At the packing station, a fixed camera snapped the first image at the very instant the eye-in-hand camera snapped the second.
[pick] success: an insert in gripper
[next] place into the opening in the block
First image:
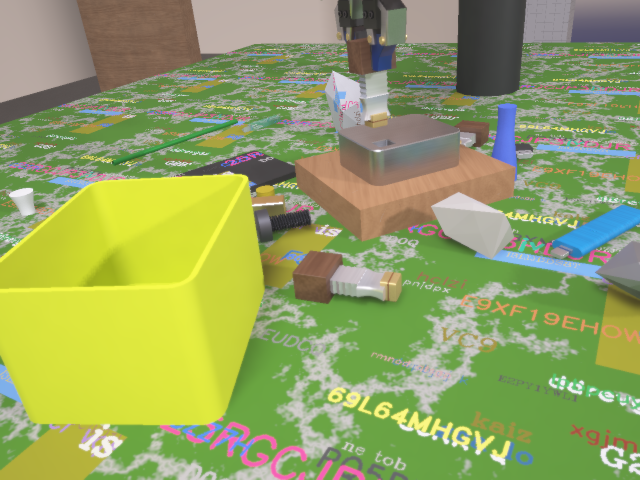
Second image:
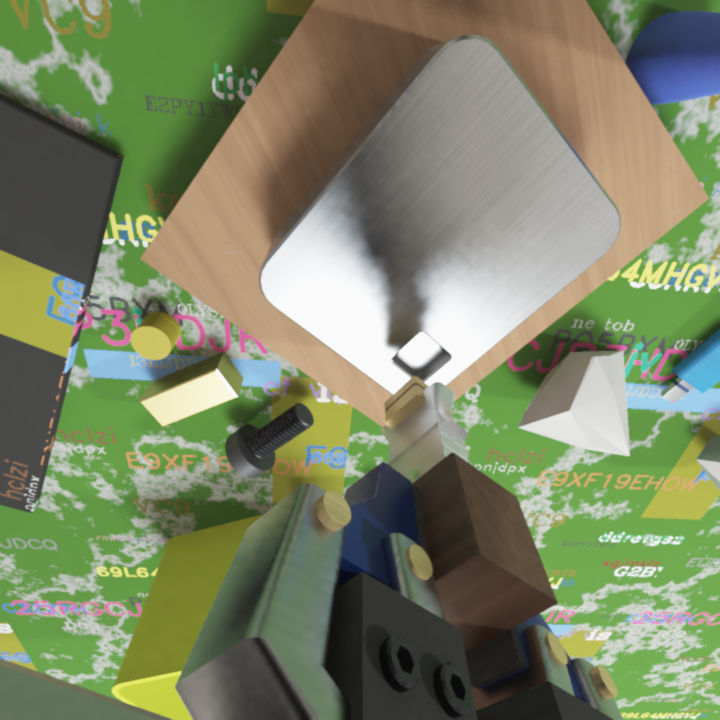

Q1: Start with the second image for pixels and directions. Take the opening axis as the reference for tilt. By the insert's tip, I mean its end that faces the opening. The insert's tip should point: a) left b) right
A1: a
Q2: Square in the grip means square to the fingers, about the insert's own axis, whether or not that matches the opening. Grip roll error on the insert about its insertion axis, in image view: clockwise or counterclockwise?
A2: counterclockwise
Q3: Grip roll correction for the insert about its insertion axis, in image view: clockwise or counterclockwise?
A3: clockwise
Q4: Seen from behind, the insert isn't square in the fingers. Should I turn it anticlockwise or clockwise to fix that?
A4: clockwise
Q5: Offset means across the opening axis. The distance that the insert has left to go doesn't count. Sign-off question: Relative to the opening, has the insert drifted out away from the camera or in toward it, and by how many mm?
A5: Out away from the camera, 3 mm
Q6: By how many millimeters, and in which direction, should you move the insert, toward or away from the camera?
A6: 3 mm toward the camera
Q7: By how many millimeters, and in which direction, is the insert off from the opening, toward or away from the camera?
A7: 3 mm away from the camera
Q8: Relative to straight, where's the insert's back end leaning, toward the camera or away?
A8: It's leaning toward the camera.
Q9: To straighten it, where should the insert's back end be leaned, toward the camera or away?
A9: It should be leaned away from the camera.
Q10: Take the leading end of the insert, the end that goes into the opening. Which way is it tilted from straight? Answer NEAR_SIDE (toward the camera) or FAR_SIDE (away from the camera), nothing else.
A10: FAR_SIDE
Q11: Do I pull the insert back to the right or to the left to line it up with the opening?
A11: right
